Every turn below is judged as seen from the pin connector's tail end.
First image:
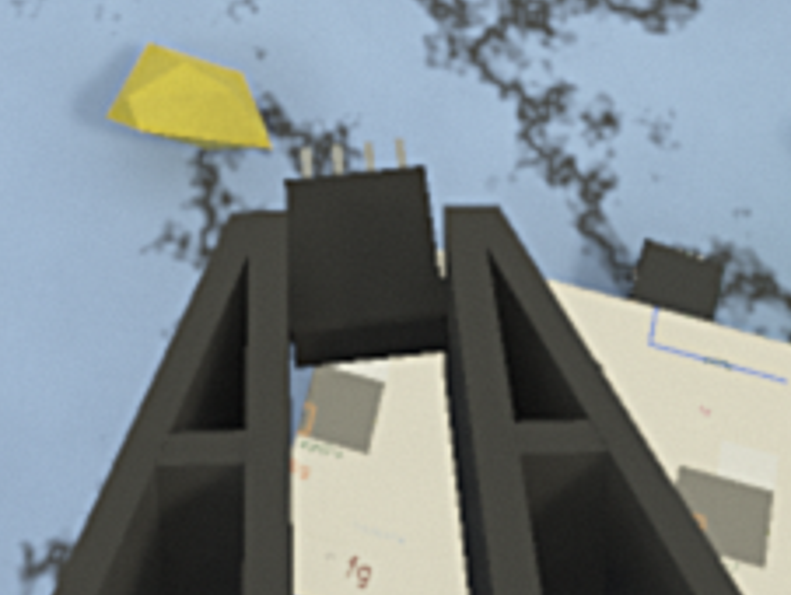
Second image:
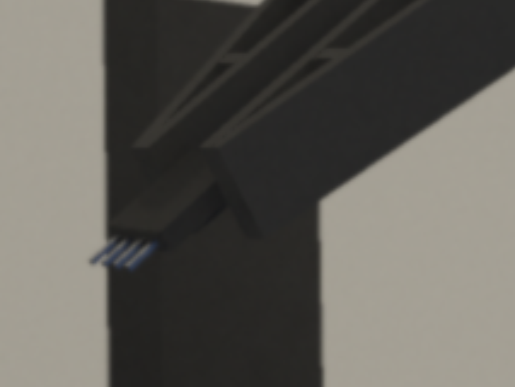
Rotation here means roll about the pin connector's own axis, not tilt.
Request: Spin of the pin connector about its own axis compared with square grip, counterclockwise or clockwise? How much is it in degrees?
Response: 4.5 deg counterclockwise
